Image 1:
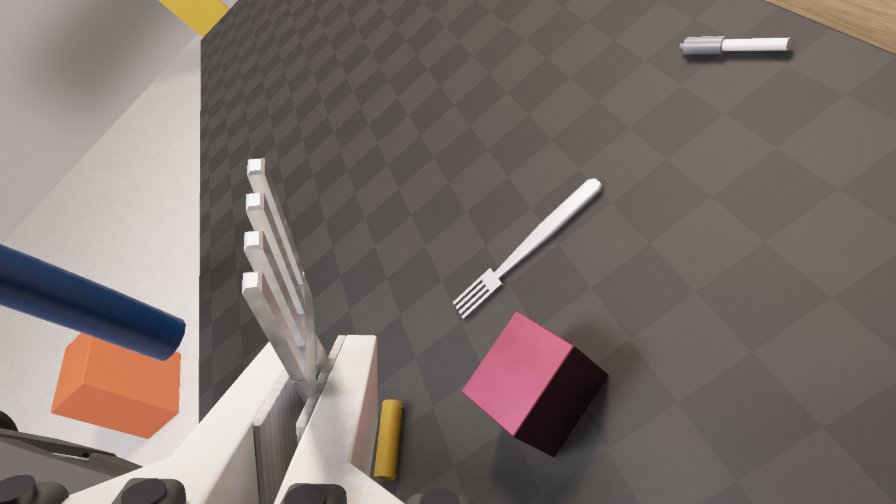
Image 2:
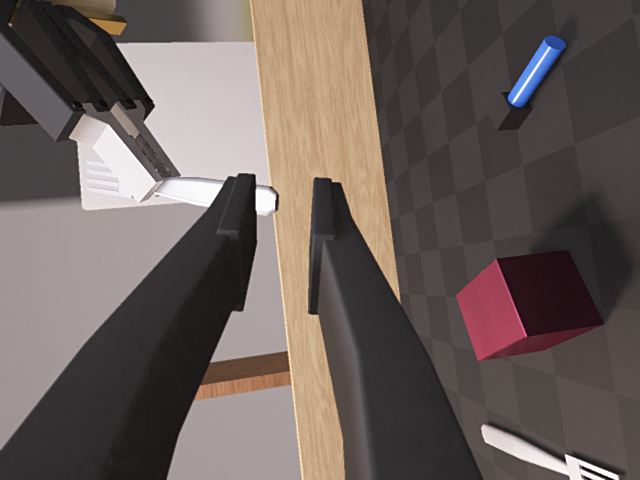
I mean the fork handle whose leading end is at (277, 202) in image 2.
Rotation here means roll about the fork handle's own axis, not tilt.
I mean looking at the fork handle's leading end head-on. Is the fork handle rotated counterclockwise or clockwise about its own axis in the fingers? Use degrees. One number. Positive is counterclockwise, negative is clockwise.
-11
